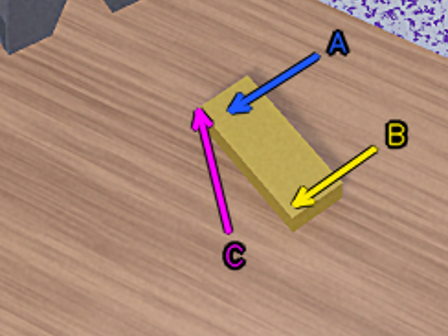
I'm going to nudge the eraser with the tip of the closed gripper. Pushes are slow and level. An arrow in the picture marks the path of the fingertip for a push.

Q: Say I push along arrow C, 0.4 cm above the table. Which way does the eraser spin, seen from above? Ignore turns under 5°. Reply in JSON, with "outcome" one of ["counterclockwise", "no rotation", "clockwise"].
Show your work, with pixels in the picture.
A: The push goes from [228, 231] to [198, 111].
In the picture, it goes mostly up.
The center of mass is at [269, 152].
The push's line passes left of the center of mass.
Pushing up, left of the center of mass, turns it clockwise.
Answer: {"outcome": "clockwise"}
